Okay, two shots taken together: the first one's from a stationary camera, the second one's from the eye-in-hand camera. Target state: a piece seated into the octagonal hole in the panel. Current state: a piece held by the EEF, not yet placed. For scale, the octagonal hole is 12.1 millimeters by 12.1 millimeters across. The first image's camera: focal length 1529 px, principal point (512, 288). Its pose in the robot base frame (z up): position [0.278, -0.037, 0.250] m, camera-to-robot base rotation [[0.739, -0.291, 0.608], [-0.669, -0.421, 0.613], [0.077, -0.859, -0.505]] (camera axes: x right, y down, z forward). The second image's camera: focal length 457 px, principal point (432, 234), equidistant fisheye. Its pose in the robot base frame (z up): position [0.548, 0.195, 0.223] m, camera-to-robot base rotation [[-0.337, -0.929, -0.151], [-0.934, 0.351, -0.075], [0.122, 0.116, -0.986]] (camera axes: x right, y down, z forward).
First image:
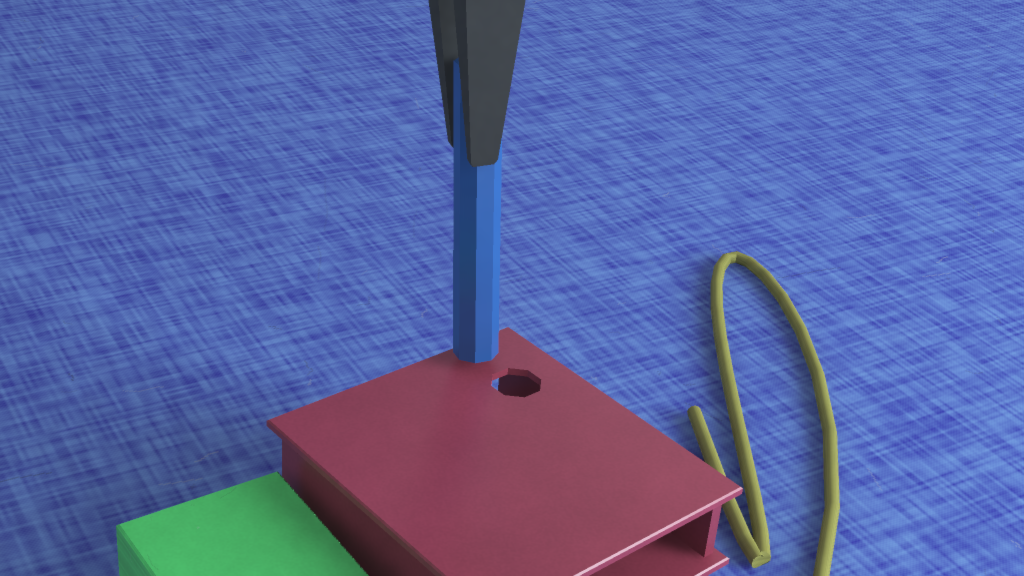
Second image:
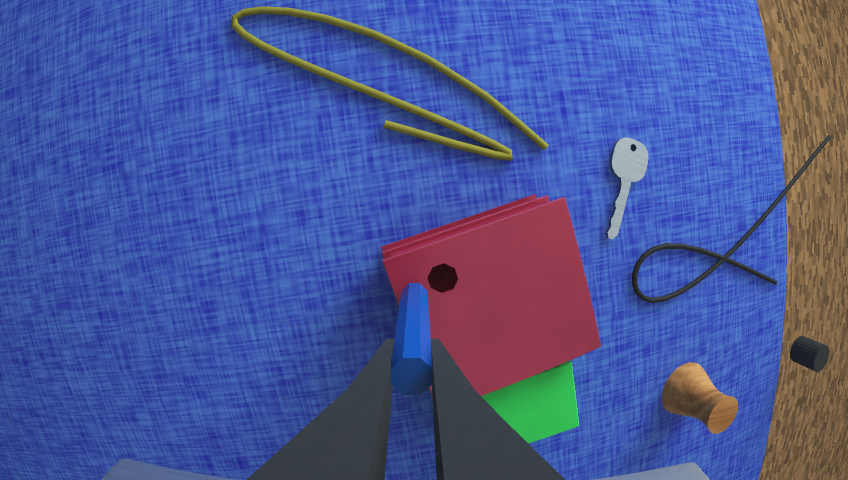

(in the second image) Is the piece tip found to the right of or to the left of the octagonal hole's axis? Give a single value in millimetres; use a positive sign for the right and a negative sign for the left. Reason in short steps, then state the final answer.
Tip at (414, 295), octagonal hole at (442, 278)
Gap along the axis ≈ 2.4 mm
Pushed straight in, it lands at (414, 294)
Its miss has a component of 28.8 px to the left
Scale that way ≈ 2.4 px/mm
Offset = 28.8 / 2.4 = 12.0 mm
So: -12.0
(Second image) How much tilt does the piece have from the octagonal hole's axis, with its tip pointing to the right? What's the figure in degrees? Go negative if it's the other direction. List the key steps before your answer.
Tip at (414, 295)
50 mm back along its center line: (413, 339)
If it were straight, that would be at (428, 335)
The difference has a component of 15.3 px to the left
At about 3.28 px/mm, that's 15.3 / 3.28 = 4.7 mm
Its back end leans asin(4.7 / 50) = 5° that way, so its tip points to the right
So: 5
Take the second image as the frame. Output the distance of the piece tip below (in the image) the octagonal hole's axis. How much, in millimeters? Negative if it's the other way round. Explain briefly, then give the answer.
Tip at (414, 295), octagonal hole at (442, 278)
Gap along the axis ≈ 2.4 mm
Pushed straight in, it lands at (414, 294)
Its miss has a component of 14.7 px toward the bottom of the picture
Scale that way ≈ 2.34 px/mm
Offset = 14.7 / 2.34 = 6.3 mm
So: 6.3
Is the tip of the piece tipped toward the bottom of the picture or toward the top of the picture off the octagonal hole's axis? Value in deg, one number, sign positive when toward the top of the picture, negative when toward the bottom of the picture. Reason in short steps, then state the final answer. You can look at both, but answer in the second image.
Tip at (414, 295)
50 mm back along its center line: (413, 339)
If it were straight, that would be at (428, 335)
The difference has a component of 3.7 px toward the bottom of the picture
At about 3.07 px/mm, that's 3.7 / 3.07 = 1.2 mm
Its back end leans asin(1.2 / 50) = 1° that way, so its tip points toward the top of the picture
So: 1
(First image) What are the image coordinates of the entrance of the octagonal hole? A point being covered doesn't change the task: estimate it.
(516, 382)
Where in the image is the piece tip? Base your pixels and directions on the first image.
(475, 352)
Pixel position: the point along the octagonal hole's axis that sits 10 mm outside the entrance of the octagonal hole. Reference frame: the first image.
(519, 348)
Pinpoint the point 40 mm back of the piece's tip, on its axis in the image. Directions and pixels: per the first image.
(477, 205)
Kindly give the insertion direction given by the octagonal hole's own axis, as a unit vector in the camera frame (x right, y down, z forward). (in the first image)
[-0.08, 0.86, 0.51]
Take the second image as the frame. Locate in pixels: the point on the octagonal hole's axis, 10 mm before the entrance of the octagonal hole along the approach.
(446, 283)
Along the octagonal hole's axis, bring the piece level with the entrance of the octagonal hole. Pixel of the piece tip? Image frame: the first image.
(475, 360)
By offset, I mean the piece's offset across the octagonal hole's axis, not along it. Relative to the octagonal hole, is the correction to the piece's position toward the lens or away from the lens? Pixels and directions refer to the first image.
Toward the lens
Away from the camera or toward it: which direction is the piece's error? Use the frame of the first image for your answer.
Away from the camera.
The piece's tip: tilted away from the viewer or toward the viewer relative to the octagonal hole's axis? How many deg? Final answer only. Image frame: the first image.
Toward, 4°
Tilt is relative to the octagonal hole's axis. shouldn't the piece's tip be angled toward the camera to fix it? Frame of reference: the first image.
no
